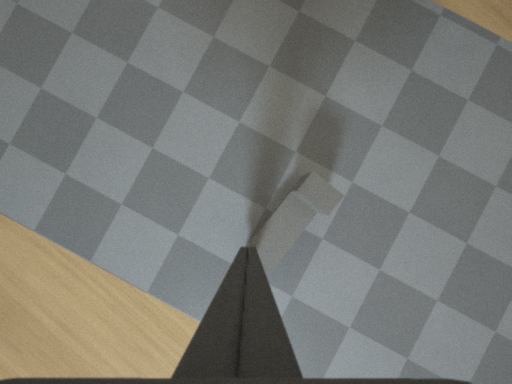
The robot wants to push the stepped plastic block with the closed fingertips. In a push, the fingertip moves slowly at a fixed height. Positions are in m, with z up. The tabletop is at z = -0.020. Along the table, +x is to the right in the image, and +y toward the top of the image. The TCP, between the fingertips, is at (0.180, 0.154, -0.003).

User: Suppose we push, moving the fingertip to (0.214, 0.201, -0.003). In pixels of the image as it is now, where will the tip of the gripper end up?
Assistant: (296, 187)

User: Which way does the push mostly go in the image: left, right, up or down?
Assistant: up

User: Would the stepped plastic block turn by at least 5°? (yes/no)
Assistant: yes
